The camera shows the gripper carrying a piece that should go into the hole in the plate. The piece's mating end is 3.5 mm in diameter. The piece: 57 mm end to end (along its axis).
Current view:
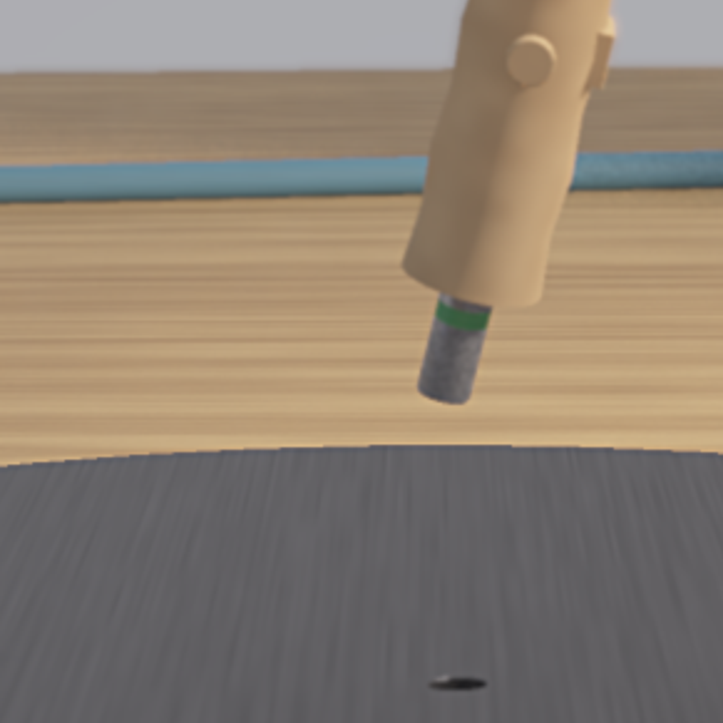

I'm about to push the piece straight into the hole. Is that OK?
No. Swing the piece's top 14 degrees left and 10 degrees away from the camera, pivoting on its leading end. Move the piece 1 mm right and 1 mm towards the camera. Then push it straight in.
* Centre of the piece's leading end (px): (442, 394)
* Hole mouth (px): (457, 683)
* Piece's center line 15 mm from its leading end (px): (497, 172)
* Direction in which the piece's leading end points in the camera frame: [-0.23, 0.89, 0.39]
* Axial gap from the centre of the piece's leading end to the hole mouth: 19 mm
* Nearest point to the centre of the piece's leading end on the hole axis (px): (452, 396)
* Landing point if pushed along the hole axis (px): (447, 680)
